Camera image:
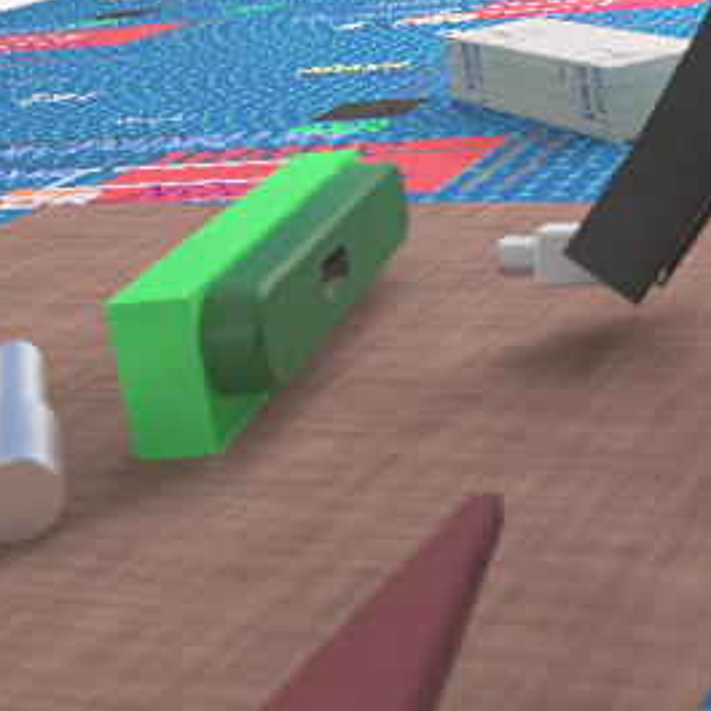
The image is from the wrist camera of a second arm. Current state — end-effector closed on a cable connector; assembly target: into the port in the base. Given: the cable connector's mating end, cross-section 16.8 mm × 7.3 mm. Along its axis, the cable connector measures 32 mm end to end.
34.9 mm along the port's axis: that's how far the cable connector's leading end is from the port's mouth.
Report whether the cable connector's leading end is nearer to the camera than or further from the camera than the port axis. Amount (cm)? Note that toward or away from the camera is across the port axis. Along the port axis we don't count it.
0.00 cm
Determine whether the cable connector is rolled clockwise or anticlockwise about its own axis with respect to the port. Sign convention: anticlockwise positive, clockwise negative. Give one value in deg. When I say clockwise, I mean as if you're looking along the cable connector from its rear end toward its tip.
-14
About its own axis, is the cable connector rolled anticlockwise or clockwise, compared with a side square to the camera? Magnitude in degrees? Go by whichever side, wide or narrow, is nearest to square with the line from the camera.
Anticlockwise, 4°
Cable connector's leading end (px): (504, 255)
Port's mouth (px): (335, 270)
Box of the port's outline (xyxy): [321, 244, 348, 297]
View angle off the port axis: 71°
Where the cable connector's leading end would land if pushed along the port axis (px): (335, 270)
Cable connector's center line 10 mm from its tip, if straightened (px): (552, 251)
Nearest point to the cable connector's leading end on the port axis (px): (504, 255)
